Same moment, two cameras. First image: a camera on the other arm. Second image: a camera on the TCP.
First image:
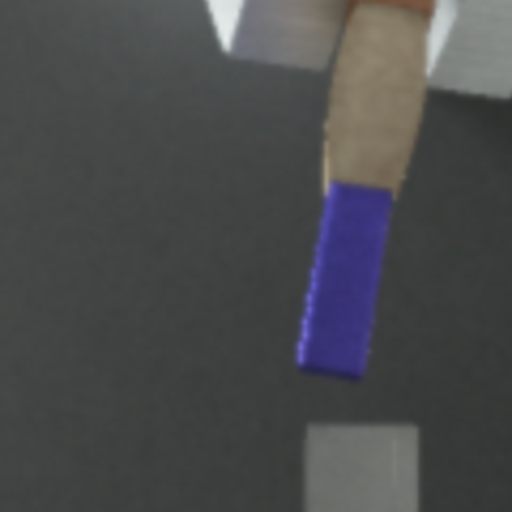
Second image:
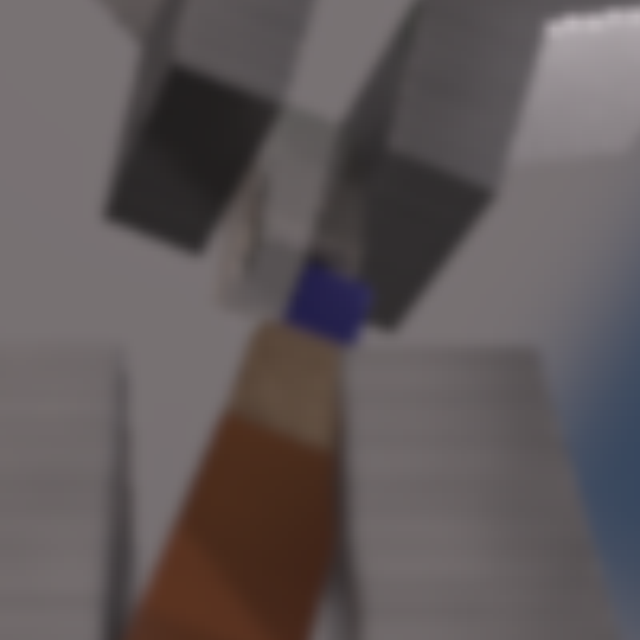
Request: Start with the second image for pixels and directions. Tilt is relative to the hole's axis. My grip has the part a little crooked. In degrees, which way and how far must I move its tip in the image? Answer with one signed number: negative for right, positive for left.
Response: 6°
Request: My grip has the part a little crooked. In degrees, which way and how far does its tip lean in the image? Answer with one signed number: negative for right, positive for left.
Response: -6°
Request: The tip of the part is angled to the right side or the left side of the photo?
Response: It is angled to the right side.
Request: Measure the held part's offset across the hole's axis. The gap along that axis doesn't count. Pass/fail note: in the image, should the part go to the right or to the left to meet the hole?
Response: To the left
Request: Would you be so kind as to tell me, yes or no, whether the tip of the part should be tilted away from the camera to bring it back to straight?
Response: No
